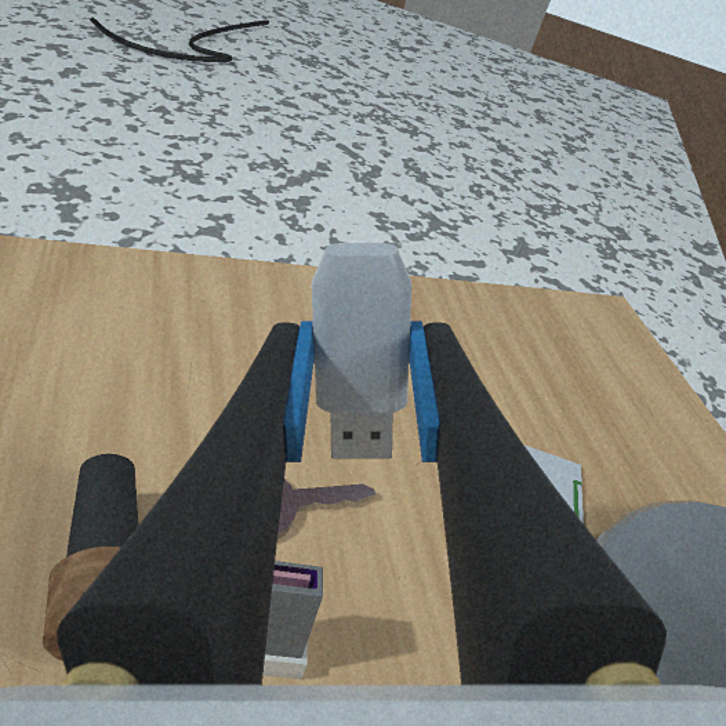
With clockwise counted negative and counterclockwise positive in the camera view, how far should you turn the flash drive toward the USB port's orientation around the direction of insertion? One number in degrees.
+3°
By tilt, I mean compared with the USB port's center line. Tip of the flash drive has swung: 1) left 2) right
2
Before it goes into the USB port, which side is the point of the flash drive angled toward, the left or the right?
It's angled toward the right.
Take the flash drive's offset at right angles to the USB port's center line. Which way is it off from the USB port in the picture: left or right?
Right
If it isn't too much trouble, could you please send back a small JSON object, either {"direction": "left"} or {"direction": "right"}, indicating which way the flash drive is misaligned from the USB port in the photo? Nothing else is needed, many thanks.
{"direction": "right"}
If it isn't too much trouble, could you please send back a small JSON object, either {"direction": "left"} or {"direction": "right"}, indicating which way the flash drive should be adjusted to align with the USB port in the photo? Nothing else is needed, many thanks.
{"direction": "left"}
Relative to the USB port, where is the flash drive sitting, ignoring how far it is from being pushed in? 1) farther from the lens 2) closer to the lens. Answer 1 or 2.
1
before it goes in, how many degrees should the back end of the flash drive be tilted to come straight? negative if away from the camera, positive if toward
+3°
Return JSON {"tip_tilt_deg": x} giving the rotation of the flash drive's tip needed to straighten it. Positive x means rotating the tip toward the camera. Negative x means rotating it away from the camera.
{"tip_tilt_deg": -3}
